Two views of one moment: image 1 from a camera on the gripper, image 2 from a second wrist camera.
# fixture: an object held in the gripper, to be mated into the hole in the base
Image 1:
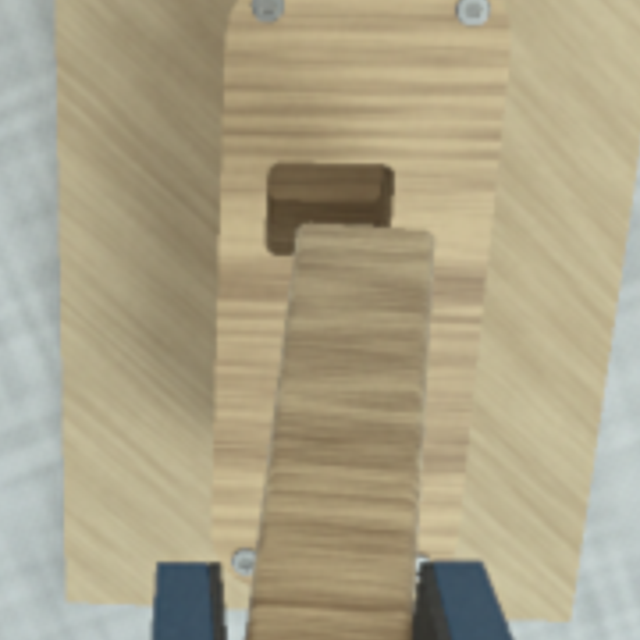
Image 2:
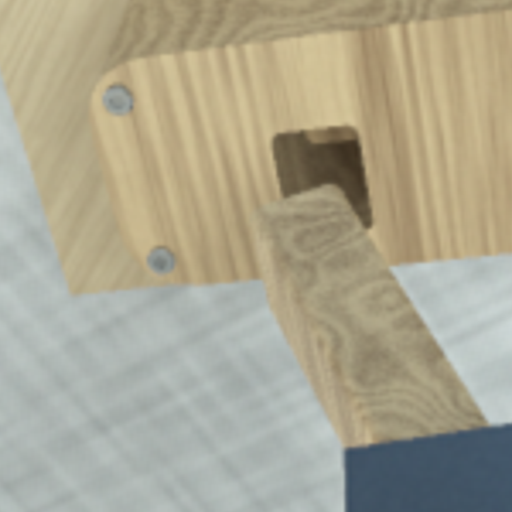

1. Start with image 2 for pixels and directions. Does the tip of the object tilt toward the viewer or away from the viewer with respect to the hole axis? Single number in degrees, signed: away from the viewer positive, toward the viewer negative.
4

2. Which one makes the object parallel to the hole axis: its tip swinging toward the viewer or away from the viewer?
toward

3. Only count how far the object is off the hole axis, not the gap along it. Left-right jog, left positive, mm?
-1 mm

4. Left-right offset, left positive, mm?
1 mm

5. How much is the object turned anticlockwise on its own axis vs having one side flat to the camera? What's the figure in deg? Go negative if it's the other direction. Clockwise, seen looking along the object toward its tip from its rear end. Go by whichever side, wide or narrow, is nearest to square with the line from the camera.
-16

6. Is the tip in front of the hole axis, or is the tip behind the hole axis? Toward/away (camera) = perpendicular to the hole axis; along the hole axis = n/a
in front

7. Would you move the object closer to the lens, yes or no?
No
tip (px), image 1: [363, 265]
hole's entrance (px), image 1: [329, 210]
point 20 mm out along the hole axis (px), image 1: [332, 253]
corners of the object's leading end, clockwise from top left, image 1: [297, 220], [436, 228], [427, 309], [293, 300]
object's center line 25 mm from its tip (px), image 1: [350, 402]
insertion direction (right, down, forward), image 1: [0.07, -0.51, 0.86]
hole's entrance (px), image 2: [322, 183]
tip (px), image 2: [303, 249]
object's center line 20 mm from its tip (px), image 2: [349, 329]
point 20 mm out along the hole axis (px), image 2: [310, 256]
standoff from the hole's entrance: 24 mm
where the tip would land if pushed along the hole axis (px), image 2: [319, 159]
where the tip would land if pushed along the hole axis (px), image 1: [357, 212]
